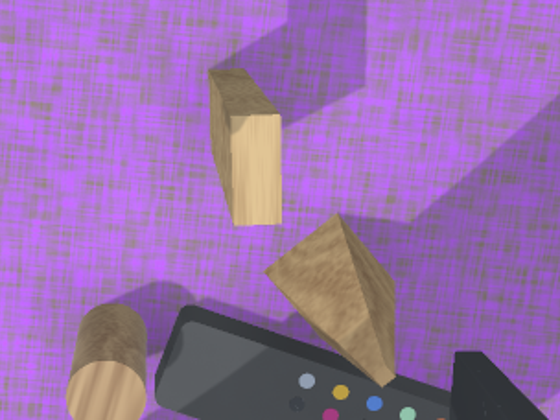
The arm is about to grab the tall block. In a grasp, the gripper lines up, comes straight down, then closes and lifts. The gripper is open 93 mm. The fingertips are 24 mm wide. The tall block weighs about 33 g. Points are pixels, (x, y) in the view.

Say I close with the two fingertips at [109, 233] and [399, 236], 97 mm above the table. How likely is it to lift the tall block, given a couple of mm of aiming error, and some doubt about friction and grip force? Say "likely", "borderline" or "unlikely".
borderline
